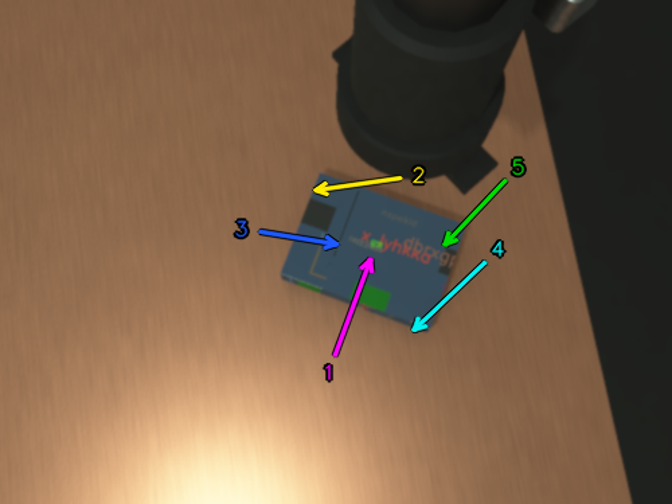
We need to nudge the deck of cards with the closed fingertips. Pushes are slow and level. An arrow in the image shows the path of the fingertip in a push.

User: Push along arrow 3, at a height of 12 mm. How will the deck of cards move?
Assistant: It slides along with almost no turn.
